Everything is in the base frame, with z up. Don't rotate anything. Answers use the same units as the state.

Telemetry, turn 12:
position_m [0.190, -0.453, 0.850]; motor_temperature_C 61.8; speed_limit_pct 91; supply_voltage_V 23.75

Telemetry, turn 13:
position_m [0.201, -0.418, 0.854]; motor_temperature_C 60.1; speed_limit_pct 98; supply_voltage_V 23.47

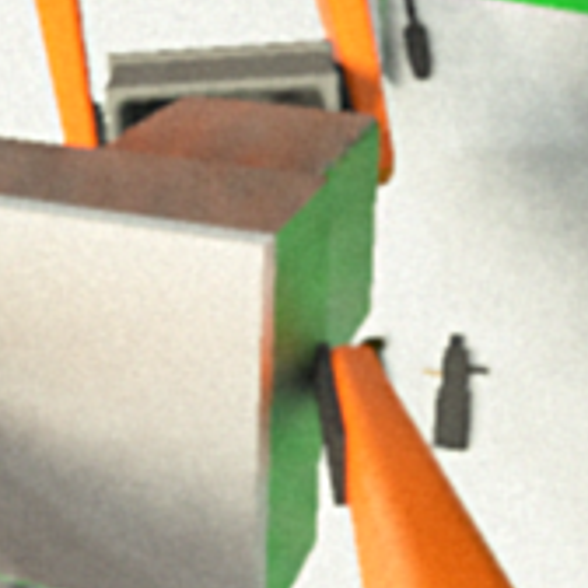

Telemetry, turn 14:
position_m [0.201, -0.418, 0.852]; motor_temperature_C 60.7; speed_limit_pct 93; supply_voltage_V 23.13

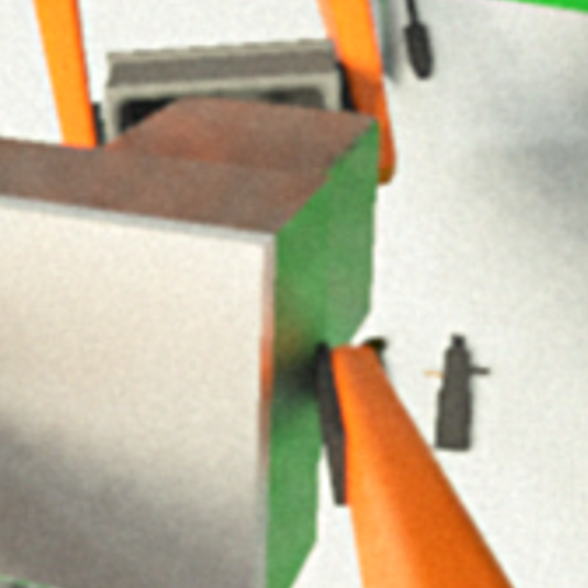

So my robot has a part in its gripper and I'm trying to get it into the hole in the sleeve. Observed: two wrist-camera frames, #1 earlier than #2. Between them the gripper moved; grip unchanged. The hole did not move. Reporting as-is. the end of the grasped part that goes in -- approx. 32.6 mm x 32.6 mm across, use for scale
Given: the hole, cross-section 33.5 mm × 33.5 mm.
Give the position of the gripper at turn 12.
[0.190, -0.453, 0.850]

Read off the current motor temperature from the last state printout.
60.7 C

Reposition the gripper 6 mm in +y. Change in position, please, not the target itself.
[0.000, 0.006, 0.000]
